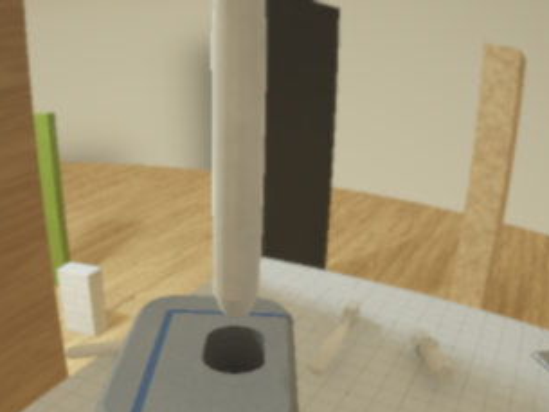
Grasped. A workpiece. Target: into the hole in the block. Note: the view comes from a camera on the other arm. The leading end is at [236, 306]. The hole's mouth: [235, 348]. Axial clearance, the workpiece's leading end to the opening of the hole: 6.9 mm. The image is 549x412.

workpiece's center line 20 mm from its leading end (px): [238, 183]
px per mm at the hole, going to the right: 6.2
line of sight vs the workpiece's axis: 65°
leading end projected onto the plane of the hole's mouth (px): [236, 344]
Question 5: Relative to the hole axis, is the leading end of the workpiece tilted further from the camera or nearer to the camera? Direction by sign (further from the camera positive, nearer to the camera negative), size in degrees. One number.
0
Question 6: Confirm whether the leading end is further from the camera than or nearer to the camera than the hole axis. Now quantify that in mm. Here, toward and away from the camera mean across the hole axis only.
further, 1.2 mm
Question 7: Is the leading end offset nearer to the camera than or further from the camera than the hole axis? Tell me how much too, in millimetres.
further, 1.2 mm
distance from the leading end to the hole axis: 1.2 mm
